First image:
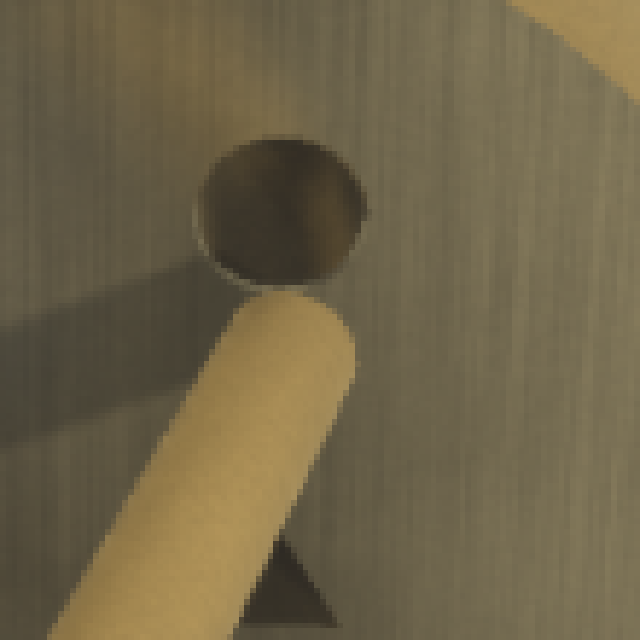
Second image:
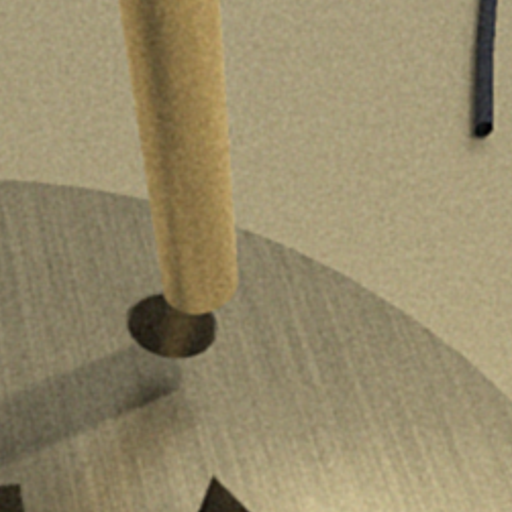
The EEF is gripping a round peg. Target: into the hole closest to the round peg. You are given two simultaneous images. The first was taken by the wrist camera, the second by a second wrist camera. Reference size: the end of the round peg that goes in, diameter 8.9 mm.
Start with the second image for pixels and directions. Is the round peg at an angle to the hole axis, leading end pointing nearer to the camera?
No
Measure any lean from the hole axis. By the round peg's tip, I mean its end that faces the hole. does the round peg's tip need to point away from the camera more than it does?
no
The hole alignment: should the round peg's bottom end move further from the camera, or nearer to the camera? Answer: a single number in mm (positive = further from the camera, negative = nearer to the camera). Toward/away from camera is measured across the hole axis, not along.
3.9
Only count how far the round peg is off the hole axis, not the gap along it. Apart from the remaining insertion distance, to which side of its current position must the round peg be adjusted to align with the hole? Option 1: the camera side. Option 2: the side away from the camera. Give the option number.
2
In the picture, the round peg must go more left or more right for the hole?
More left
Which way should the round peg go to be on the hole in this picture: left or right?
left
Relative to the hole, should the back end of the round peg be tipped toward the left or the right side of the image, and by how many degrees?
Toward the right side, 15 degrees
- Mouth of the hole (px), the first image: [280, 215]
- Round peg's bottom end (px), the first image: [290, 351]
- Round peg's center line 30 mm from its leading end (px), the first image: [151, 615]
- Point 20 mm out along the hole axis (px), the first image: [292, 359]
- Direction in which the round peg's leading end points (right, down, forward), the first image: [0.30, -0.36, 0.88]
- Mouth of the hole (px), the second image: [171, 323]
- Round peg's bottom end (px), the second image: [200, 283]
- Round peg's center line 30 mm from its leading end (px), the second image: [176, 67]
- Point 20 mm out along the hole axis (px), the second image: [206, 196]
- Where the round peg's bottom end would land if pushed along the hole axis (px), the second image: [181, 349]
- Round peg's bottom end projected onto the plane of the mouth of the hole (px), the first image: [284, 273]
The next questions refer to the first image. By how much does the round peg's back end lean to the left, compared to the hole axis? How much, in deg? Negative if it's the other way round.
18
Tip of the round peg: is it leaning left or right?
Right.
